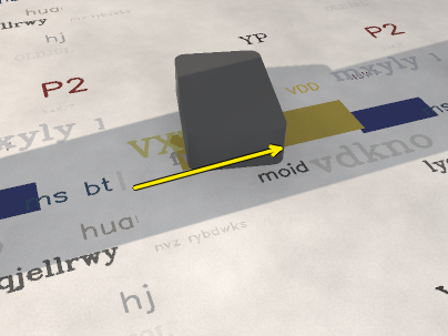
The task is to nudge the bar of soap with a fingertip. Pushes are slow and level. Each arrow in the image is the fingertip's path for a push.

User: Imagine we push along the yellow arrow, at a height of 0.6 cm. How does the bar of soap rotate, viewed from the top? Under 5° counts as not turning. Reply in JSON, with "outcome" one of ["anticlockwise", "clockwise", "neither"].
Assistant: {"outcome": "anticlockwise"}
